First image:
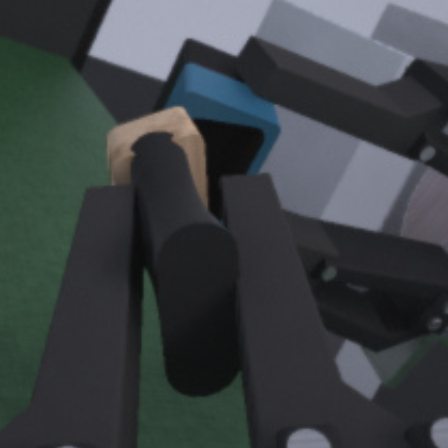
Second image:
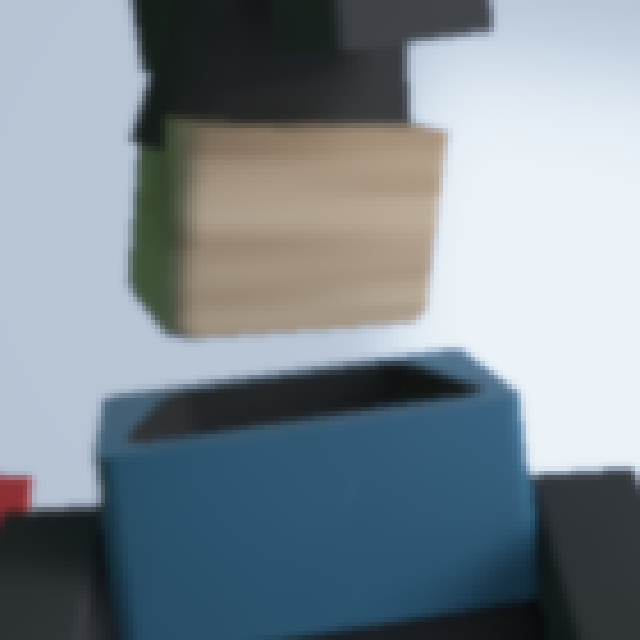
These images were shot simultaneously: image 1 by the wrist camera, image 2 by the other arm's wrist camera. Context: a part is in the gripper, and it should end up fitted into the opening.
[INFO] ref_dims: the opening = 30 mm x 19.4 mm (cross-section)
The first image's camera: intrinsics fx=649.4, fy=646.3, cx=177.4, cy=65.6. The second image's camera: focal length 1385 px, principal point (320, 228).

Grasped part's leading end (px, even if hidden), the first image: (149, 168)
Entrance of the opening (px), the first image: (204, 168)

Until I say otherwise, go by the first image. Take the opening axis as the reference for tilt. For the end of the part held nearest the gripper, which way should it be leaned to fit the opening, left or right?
left
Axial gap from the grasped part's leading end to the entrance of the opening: 6 mm

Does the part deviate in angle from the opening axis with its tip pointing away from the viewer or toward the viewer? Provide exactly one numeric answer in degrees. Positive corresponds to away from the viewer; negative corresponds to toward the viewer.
8

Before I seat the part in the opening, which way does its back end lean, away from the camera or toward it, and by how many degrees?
Toward the camera, by 8 degrees.
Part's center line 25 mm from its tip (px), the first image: (168, 220)

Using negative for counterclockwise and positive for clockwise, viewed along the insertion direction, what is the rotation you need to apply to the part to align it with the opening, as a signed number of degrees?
+26°

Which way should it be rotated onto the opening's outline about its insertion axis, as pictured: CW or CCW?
CW
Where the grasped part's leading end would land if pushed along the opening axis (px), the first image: (150, 154)

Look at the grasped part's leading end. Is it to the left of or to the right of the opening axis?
Left

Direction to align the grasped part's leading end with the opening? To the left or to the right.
Right
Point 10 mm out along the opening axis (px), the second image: (283, 283)

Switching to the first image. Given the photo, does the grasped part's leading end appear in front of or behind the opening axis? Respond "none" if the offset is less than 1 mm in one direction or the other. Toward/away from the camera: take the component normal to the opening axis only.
In front

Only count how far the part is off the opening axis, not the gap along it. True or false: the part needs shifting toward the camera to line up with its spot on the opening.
False
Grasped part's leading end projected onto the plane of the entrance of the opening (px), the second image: (269, 370)
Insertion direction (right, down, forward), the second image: [0.12, 0.99, 0.10]
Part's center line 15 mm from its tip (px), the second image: (276, 154)
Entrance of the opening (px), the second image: (297, 395)
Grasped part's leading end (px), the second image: (261, 306)
